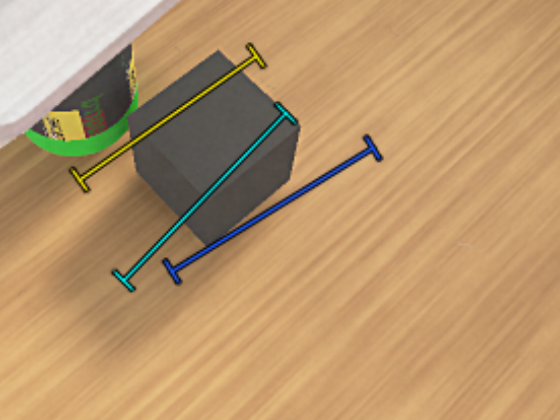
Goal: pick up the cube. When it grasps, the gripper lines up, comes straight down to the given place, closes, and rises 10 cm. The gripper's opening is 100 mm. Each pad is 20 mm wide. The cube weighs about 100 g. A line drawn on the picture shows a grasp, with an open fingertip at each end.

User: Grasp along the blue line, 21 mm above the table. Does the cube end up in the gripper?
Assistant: No.
